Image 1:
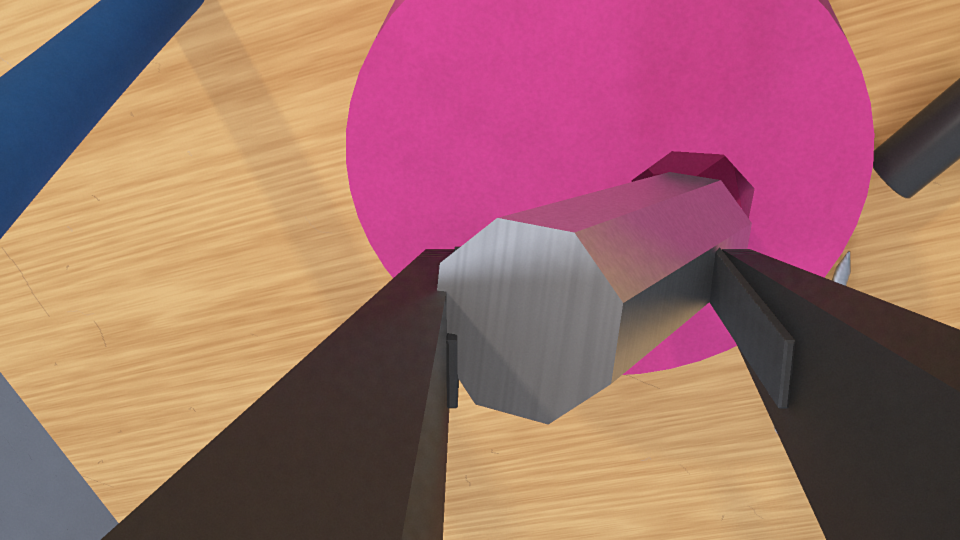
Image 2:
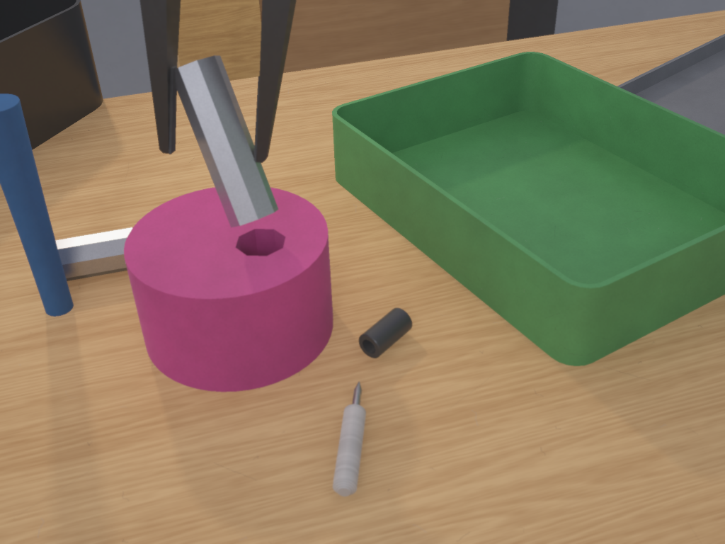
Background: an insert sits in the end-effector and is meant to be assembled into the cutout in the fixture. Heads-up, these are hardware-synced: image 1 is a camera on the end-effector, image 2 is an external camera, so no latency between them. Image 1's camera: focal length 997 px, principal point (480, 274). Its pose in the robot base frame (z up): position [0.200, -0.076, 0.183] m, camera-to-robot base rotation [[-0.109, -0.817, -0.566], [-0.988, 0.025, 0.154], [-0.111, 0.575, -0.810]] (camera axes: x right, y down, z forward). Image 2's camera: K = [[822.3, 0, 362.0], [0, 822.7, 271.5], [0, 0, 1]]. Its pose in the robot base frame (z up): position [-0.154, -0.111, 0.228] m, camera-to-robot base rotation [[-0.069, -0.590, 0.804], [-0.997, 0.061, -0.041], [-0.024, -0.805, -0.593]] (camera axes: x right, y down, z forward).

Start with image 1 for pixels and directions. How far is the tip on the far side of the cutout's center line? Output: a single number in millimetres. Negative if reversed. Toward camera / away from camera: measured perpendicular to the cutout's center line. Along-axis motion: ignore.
-1.1

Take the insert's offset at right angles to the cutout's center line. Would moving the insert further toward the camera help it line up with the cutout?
No

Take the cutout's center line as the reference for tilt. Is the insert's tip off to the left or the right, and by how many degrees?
The right, 14.3°

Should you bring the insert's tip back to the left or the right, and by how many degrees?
The left, 14.3°

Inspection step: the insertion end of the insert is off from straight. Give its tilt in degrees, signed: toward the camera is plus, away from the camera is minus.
-27.3°

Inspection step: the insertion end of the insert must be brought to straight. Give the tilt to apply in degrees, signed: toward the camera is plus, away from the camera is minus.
27.3°
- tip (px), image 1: (685, 237)
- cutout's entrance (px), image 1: (689, 205)
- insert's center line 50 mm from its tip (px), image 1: (566, 299)
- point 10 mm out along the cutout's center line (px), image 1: (693, 240)
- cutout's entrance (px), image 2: (260, 242)
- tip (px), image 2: (254, 218)
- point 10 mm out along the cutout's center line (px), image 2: (258, 220)
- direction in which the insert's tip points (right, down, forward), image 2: [0.34, 0.92, 0.19]
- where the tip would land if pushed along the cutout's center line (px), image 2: (257, 240)
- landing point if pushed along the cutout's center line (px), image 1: (681, 200)

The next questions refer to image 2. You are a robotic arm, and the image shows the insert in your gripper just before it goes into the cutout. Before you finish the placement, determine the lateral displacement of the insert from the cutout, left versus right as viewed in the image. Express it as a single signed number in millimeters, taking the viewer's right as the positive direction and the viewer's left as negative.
-1.1 mm

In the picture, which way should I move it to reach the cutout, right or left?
right

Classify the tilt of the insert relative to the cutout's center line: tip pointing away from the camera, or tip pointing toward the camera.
toward

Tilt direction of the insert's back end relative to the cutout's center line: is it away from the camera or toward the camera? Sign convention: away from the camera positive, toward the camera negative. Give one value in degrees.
27.4
